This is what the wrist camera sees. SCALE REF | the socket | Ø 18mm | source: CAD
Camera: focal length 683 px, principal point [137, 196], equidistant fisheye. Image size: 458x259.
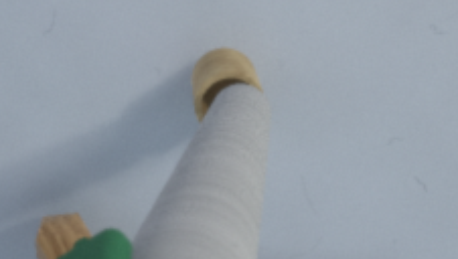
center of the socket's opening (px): [230, 105]
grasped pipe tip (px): [241, 113]
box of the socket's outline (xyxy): [200, 78, 259, 132]
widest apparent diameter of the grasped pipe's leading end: 60 px
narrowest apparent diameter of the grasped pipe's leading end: 58 px
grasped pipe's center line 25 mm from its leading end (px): [235, 132]
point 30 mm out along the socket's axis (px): [239, 146]
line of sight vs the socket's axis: 22°
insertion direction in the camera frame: [0.04, -0.48, 0.87]
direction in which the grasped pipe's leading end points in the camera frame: [0.21, -0.31, 0.93]
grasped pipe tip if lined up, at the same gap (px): [233, 118]
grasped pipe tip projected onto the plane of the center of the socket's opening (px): [237, 100]
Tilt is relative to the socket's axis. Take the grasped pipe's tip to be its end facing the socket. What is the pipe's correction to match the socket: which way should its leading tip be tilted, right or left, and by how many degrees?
Left, 6 degrees
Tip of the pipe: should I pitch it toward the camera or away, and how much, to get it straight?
Toward, 13°
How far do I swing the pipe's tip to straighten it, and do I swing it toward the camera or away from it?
13°, toward the camera
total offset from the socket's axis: 2.8 mm
